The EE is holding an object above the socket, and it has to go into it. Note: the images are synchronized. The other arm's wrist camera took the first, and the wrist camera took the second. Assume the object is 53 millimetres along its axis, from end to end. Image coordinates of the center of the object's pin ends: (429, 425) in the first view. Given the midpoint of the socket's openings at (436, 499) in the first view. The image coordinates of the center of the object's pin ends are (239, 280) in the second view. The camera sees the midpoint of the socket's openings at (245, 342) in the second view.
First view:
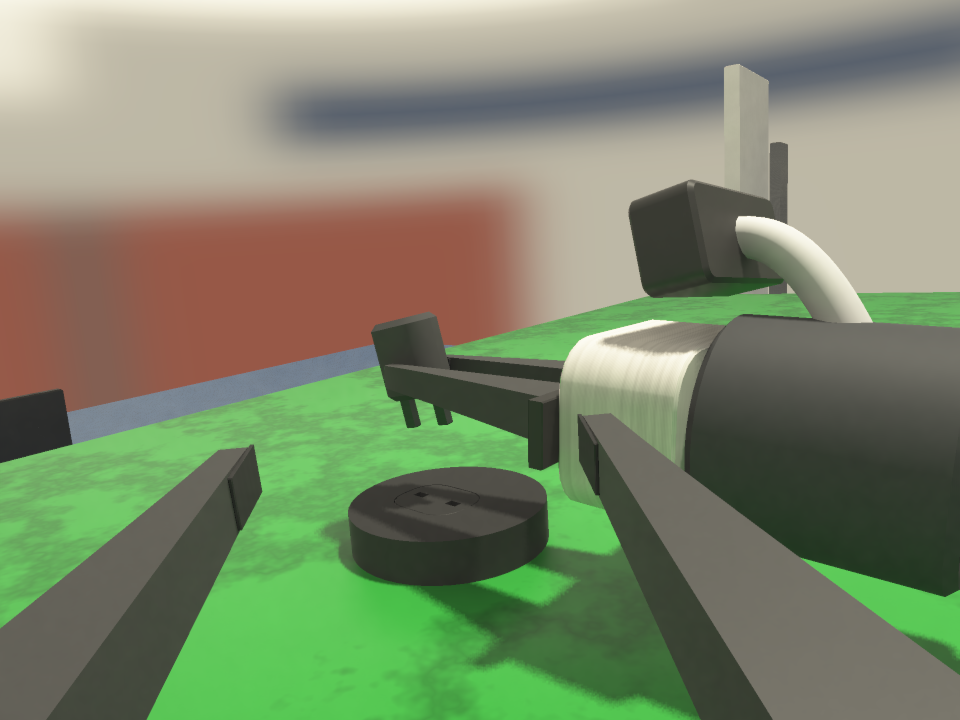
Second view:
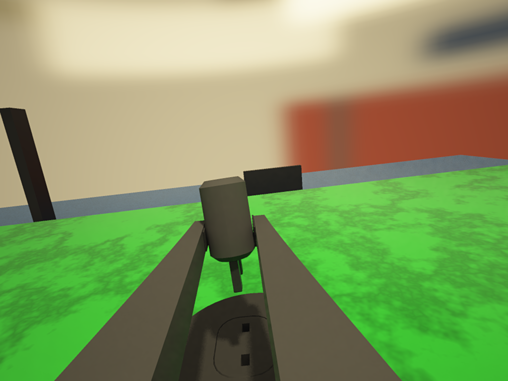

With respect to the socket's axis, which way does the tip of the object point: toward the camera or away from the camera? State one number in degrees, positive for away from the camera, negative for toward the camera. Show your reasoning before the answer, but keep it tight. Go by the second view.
If it were straight, the object would be seen about 58° from end-on
It's seen about 69° from end-on
Its top leans 69 - 58 = 11° away from the camera, so its tip points toward the camera
=> -11

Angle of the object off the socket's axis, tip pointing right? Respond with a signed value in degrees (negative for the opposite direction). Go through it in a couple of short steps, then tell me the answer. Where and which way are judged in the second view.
Tip at (239, 280)
50 mm back along its center line: (223, 185)
If it were straight, that would be at (227, 186)
The difference has a component of 4.1 px left
At about 2.06 px/mm, that's 4.1 / 2.06 = 2.0 mm
Its top leans asin(2.0 / 50) = 2° that way, so its tip points right
=> 2

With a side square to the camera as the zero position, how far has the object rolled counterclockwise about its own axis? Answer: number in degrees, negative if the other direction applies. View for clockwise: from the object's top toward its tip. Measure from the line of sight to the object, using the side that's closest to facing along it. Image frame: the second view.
-5

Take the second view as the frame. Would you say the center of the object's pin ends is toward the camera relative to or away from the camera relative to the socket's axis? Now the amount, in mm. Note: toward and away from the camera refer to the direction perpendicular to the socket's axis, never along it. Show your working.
The second view: tip at (239, 280), socket at (245, 342)
The first view: tip at (429, 425), socket at (436, 499)
Let g be the gap along the axis, d the offset away from the second view's camera, and s the offset to the right in the second view
s ≈ 0.5 mm
In the second view it looks 27.7 mm out along the axis: 0.73 g + 0.68 d = 27.7
In the first view it looks -0.5 mm across the axis (right is positive): -0.75 d + 0.66 s = -0.5
Solving: g = 36.9 mm, d = 1.1 mm
=> Away, 1.1 mm
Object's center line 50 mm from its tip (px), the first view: (403, 324)
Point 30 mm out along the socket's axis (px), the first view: (431, 439)
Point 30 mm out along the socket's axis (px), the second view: (239, 294)
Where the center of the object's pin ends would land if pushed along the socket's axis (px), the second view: (246, 340)
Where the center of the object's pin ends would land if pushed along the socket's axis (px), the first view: (435, 498)
